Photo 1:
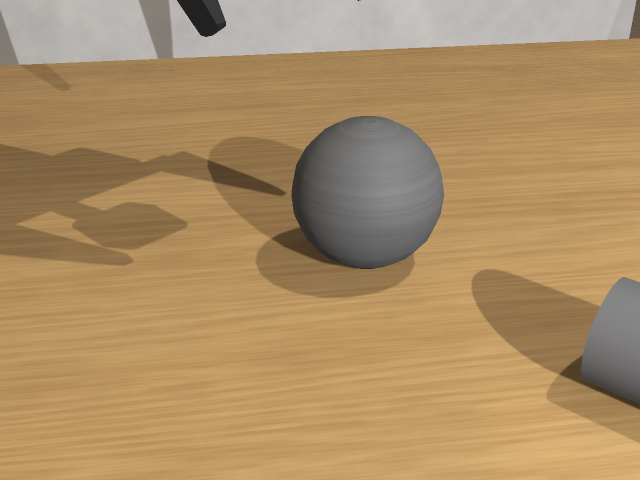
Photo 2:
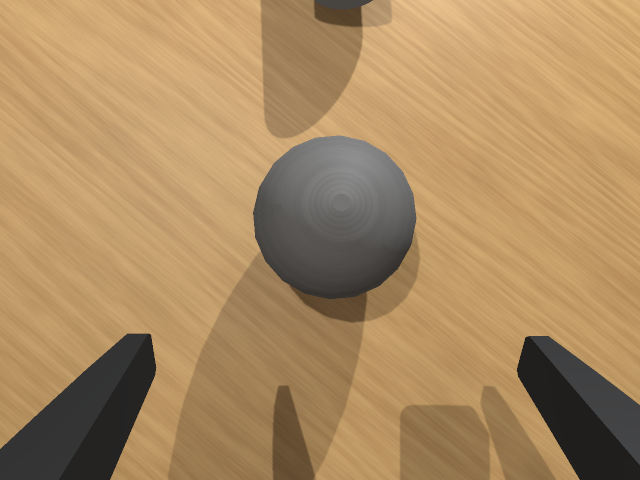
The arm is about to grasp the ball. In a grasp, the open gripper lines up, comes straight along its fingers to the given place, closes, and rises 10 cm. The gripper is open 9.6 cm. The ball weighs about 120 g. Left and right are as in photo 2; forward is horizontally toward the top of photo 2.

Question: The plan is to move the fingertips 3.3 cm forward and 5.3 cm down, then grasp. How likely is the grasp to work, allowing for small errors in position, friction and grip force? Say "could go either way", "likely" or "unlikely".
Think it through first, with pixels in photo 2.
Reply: Open fingertips: [205, 243] and [449, 247]
Their height above the table: 5.9 cm
Way in: clear.
The fingers overlap it by 0.8 cm from their tips.
They meet a corner or a slope.
That's too steep for friction to hold.
Answer: unlikely
